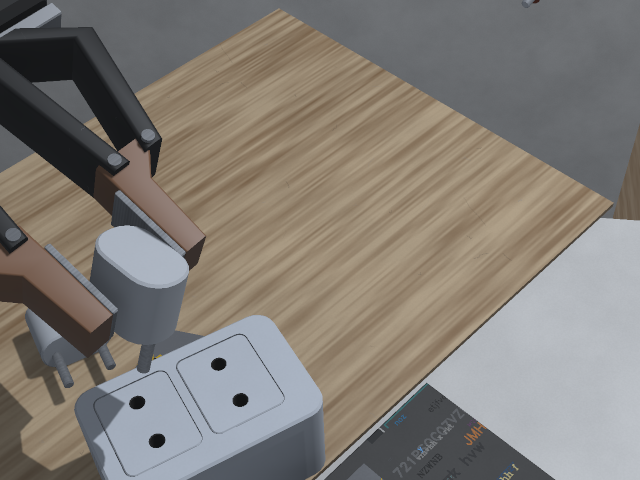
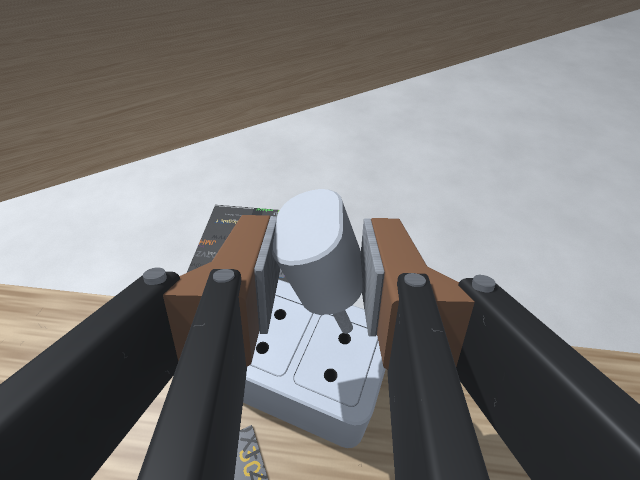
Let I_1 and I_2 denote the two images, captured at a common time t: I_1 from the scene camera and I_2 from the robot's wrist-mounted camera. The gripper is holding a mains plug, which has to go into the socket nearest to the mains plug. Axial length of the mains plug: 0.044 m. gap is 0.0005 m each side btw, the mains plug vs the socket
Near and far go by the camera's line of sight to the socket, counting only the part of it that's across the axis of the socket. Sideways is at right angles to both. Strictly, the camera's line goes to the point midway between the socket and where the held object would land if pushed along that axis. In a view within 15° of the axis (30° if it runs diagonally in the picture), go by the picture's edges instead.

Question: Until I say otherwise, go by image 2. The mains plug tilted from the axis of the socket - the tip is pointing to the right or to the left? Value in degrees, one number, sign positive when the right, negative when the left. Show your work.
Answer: Tip at [346, 306]
30 mm back along its center line: [321, 252]
If it were straight, that would be at [353, 256]
The difference has a component of 32.7 px to the left
At about 3.21 px/mm, that's 32.7 / 3.21 = 10.2 mm
Its upper end leans asin(10.2 / 30) = 20° that way, so its tip points to the right
Answer: 20

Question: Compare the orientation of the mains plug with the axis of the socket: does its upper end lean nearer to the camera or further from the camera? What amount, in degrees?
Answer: 3 deg further

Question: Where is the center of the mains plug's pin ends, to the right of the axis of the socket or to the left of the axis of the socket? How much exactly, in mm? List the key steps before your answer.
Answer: Tip at [346, 306], socket at [337, 356]
Gap along the axis ≈ 45.0 mm
Pushed straight in, it lands at [340, 355]
Its miss has a component of 2.4 px to the right
Scale that way ≈ 2.16 px/mm
Offset = 2.4 / 2.16 = 1.1 mm
Answer: 1.1 mm right

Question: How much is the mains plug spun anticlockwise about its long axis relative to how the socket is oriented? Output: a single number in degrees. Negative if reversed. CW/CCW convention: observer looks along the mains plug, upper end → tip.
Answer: 21
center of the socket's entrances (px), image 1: [146, 421]
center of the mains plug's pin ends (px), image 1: [123, 353]
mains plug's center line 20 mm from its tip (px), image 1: [132, 309]
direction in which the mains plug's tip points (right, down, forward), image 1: [-0.25, 0.78, 0.57]
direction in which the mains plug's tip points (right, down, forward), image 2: [0.32, 0.69, 0.66]
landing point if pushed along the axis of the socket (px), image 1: [145, 423]
